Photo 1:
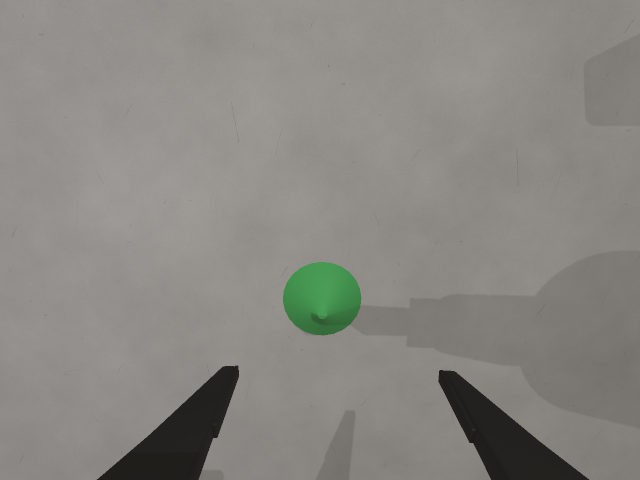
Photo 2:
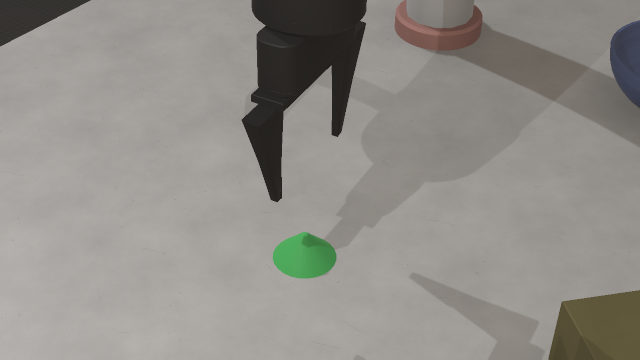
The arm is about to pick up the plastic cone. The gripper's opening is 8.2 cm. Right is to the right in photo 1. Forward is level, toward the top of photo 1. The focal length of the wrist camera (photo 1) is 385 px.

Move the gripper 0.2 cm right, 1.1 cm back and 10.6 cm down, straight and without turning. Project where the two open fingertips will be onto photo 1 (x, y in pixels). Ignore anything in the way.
[274, 297] and [394, 299]

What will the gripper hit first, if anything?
The table

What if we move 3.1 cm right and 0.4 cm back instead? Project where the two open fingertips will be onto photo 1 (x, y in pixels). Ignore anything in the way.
[314, 380] and [512, 384]

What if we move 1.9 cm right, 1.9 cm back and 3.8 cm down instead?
[293, 361] and [451, 365]

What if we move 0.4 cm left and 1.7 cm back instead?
[230, 407] and [425, 411]

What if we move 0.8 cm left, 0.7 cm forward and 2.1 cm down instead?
[231, 330] and [409, 334]

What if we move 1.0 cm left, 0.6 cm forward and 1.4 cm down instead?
[221, 340] and [406, 344]

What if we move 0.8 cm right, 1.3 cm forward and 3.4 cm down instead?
[267, 308] and [435, 311]
